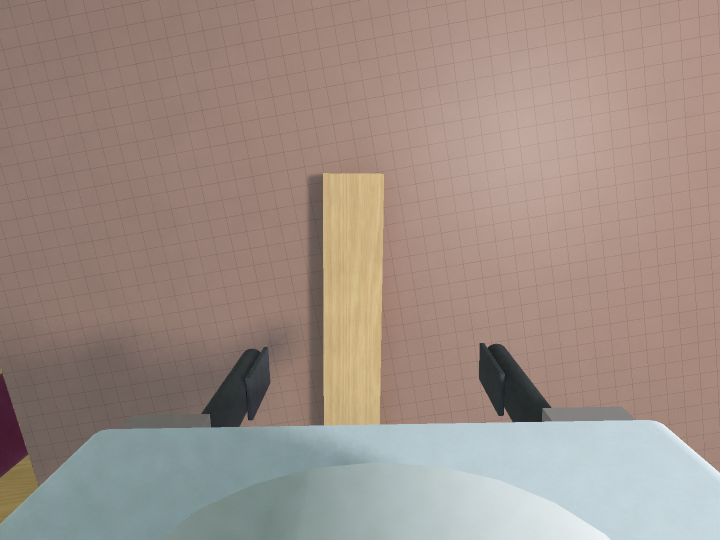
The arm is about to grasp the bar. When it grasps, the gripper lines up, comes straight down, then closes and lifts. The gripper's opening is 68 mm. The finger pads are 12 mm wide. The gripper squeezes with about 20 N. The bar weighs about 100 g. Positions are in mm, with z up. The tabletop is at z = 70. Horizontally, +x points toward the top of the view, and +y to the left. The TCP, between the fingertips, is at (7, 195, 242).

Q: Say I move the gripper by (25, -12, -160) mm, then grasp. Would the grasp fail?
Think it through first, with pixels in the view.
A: Open fingertips: (336, 231) and (446, 228)
Their height above the table: 12 mm
Way in: a finger hits the bar at (333, 243).
Answer: Yes.

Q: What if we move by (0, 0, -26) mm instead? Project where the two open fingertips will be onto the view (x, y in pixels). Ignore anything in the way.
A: (282, 339) and (464, 335)

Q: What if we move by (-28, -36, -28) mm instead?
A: (377, 407) and (553, 404)

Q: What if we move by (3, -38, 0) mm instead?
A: (387, 355) and (599, 351)

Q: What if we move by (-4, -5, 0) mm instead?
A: (284, 378) and (493, 374)

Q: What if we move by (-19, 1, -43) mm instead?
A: (289, 370) and (453, 367)

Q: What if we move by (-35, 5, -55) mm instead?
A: (285, 393) and (438, 390)

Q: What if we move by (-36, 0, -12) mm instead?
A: (278, 447) and (467, 444)

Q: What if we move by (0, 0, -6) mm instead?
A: (273, 358) and (475, 354)
